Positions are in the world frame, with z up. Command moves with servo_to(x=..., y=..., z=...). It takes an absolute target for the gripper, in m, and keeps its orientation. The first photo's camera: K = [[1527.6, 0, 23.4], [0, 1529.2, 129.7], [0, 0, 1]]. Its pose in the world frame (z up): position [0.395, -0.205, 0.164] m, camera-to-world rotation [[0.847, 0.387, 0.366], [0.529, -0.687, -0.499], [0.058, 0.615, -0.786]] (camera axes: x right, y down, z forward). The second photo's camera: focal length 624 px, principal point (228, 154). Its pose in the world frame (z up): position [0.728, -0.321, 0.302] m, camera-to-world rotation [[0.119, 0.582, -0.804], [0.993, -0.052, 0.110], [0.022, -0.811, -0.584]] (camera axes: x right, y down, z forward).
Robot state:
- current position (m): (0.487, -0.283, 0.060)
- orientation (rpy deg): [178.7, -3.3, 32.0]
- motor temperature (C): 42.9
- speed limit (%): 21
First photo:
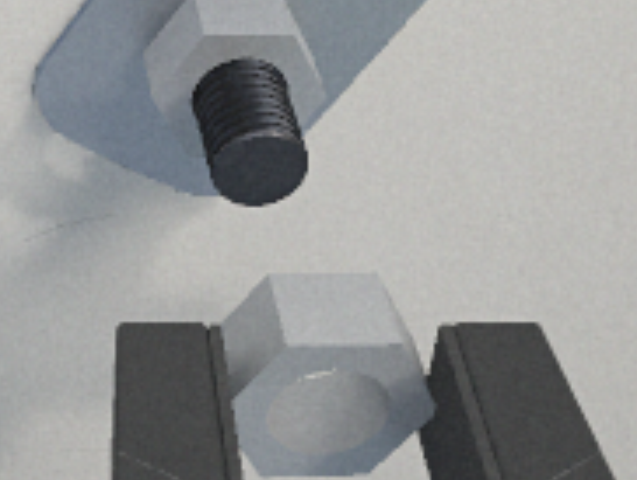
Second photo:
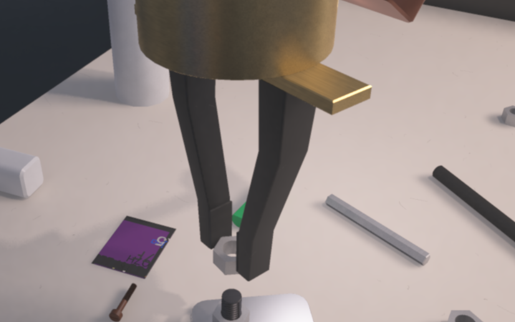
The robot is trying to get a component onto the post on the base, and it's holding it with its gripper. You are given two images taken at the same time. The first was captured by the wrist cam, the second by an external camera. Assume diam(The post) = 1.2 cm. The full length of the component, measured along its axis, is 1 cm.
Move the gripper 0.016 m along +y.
servo_to(x=0.487, y=-0.267, z=0.060)
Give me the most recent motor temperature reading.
42.9 C
